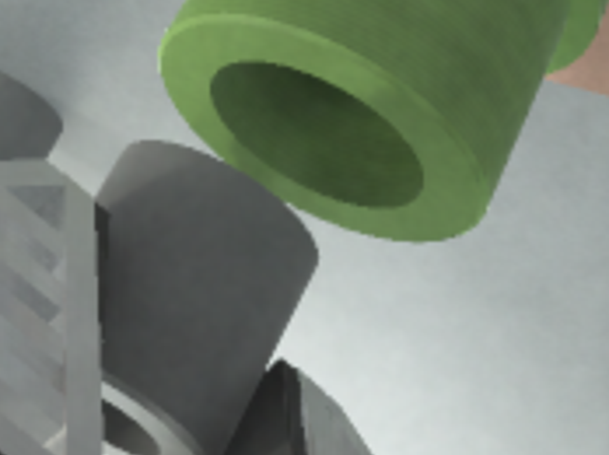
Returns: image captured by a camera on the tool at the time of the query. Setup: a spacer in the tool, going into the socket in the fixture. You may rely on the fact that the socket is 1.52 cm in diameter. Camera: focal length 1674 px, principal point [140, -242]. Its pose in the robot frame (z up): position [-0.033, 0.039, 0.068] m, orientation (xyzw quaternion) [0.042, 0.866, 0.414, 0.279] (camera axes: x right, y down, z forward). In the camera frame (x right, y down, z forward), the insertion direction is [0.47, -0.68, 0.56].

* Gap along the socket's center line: 4.9 mm
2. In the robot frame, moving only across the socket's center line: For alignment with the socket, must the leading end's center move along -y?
Yes
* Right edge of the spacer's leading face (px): [316, 268]
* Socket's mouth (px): [314, 136]
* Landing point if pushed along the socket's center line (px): [249, 151]
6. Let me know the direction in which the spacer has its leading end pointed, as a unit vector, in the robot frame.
[-0.01, 0.09, -1.00]
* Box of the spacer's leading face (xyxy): [120, 139, 318, 278]
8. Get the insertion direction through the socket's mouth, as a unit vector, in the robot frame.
[0.00, 0.09, -1.00]
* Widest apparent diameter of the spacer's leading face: 226 px
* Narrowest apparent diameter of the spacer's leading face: 87 px
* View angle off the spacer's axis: 68°
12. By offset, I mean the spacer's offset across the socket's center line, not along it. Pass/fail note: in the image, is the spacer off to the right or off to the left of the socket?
Off to the left
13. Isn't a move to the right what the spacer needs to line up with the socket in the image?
Yes
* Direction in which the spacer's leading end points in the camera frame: [0.48, -0.68, 0.56]
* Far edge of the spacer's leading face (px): [199, 247]
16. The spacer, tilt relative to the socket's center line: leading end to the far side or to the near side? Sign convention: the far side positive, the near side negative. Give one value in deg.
0
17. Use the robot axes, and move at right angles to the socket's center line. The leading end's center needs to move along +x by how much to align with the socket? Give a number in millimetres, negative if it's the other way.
-6.0
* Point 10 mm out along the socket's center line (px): [246, 267]
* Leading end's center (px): [217, 210]
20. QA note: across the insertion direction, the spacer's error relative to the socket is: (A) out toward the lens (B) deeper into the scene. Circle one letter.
B
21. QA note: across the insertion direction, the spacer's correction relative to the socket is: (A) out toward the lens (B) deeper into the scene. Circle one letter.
A
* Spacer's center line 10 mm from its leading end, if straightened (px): [147, 341]
